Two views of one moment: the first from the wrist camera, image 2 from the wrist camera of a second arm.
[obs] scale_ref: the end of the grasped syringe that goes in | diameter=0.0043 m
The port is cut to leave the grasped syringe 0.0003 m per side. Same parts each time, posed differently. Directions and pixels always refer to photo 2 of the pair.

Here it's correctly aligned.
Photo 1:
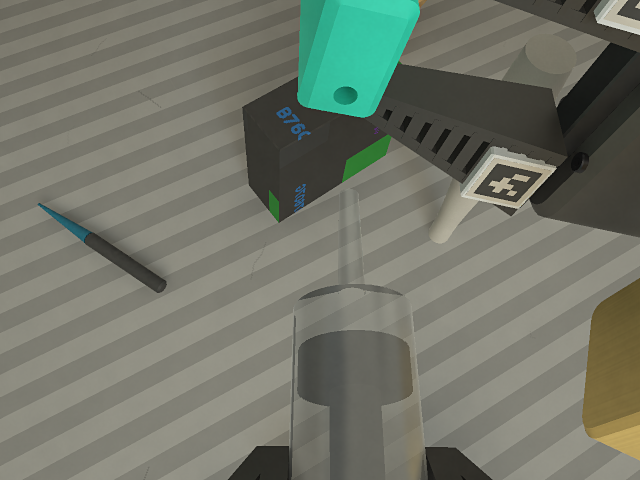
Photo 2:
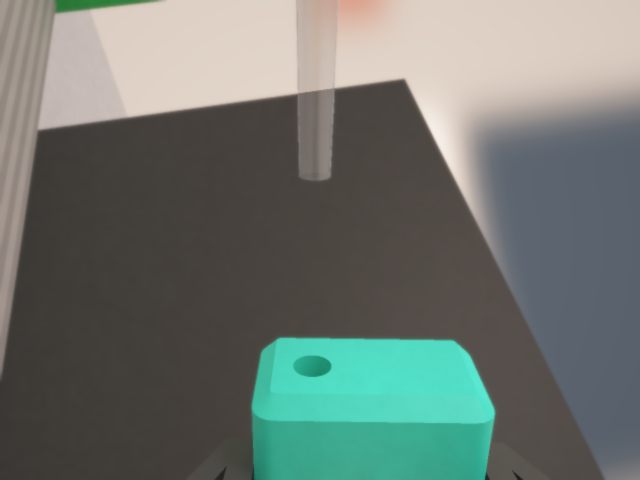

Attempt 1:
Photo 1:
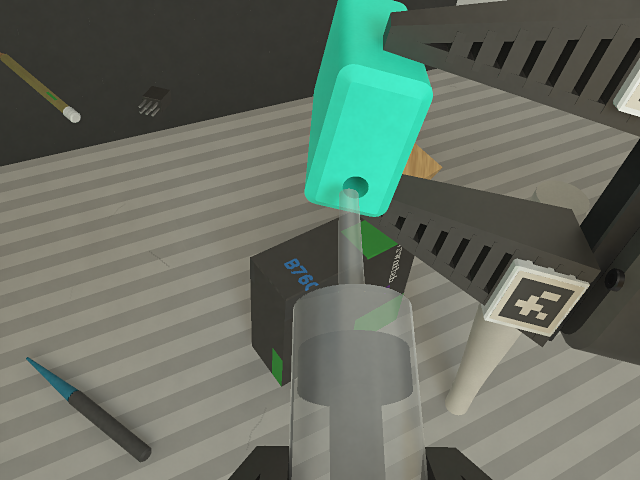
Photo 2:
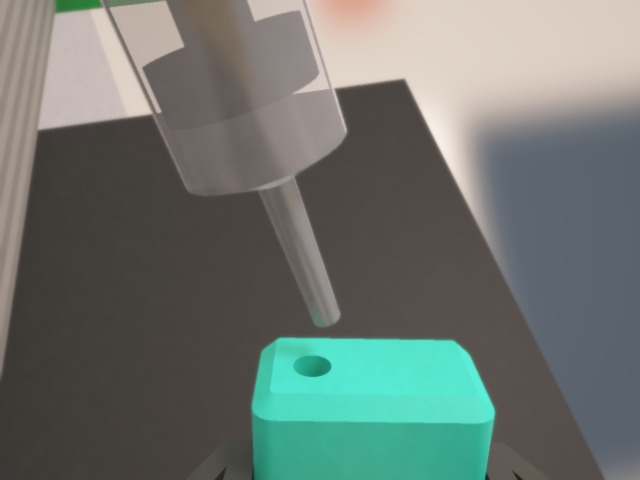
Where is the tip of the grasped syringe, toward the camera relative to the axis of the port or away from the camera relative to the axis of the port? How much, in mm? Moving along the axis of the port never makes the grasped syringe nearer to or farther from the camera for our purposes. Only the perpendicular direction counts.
1.9 mm away
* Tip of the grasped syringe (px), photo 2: [327, 318]

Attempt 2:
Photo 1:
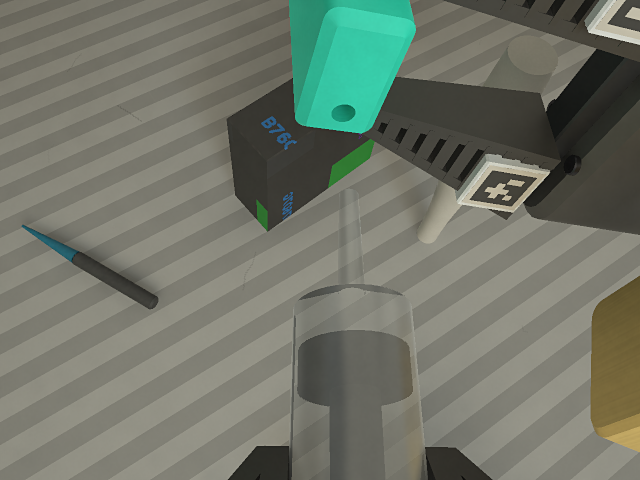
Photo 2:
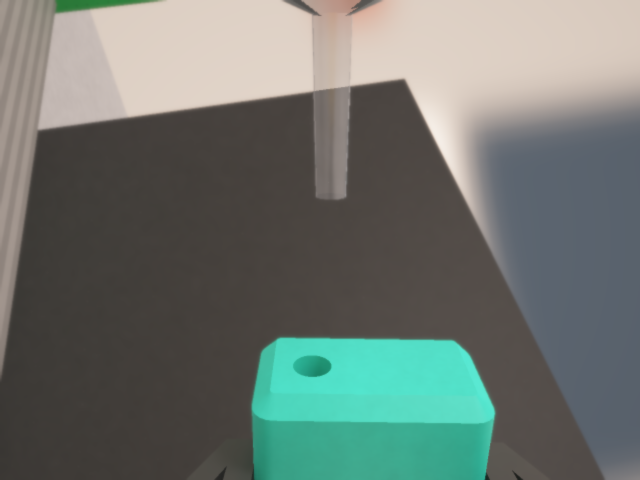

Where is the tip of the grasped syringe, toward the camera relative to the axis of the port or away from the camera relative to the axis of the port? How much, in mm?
1.5 mm away
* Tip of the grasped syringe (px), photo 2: [330, 196]
